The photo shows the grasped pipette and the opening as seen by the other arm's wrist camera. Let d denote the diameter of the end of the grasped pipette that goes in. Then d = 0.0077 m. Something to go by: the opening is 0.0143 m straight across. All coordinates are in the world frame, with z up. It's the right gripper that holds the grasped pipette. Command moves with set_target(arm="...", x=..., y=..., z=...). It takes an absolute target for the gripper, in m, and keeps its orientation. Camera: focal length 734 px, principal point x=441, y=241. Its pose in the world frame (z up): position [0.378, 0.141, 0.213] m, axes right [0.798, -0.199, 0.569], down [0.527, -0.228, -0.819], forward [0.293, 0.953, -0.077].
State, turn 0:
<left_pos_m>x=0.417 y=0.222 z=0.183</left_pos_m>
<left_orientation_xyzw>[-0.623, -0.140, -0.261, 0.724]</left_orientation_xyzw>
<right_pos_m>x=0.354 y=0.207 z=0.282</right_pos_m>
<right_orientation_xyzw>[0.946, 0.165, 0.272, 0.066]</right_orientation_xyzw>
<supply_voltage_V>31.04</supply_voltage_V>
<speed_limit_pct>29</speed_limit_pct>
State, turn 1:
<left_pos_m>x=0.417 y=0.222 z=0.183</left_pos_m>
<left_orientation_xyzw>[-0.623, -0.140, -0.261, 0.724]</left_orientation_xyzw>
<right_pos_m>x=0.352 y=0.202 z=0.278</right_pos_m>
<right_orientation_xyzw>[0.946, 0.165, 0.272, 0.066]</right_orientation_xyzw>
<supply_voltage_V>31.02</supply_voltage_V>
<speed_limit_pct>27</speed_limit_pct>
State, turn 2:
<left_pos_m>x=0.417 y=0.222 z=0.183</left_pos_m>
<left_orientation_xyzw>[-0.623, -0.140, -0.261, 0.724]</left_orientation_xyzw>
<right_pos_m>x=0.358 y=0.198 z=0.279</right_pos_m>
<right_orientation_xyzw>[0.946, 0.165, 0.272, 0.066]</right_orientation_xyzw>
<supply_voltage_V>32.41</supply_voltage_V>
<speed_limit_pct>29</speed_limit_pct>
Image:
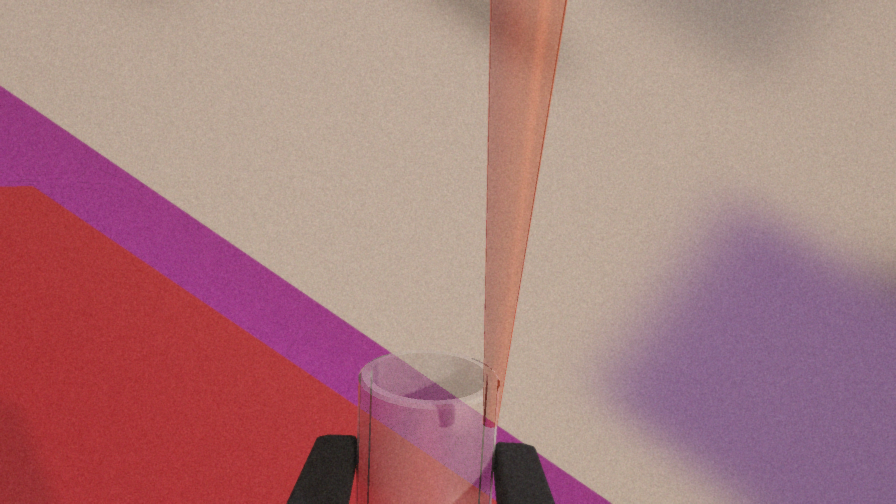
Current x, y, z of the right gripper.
x=0.358 y=0.198 z=0.279

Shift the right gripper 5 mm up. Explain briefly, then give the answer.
Now at x=0.358 y=0.198 z=0.279
Move by x=0.000 y=0.000 z=0.005
x: 0.358 + 0.000 = 0.358
y: 0.198 + 0.000 = 0.198
z: 0.279 + 0.005 = 0.284
So: set_target(arm="right", x=0.358, y=0.198, z=0.284)
